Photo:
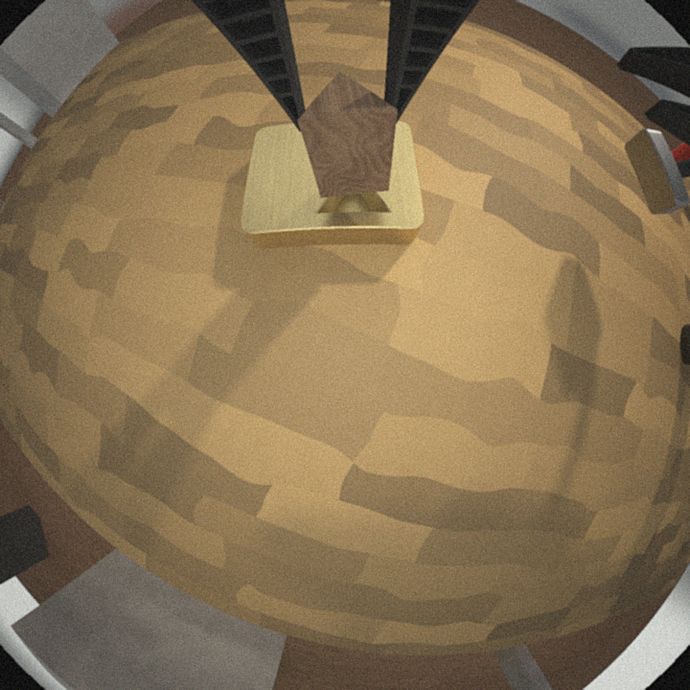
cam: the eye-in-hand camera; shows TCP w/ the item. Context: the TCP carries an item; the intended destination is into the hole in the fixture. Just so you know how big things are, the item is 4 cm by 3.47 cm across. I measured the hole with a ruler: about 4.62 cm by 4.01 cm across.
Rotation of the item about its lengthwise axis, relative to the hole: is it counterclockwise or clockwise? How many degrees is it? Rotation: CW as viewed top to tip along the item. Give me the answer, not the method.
5° counterclockwise

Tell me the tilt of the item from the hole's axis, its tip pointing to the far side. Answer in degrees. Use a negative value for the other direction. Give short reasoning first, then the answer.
If it were straight, the item would be seen about 36° from end-on
It's seen about 36° from end-on
Its top leans 36 - 36 = 0°
=> 0
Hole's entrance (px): (353, 194)
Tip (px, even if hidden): (352, 179)
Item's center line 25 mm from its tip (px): (350, 154)
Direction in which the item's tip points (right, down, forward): [0.07, 0.05, 1.00]
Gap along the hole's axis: 15.0 mm
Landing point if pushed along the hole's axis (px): (352, 192)
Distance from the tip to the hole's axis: 1.0 mm
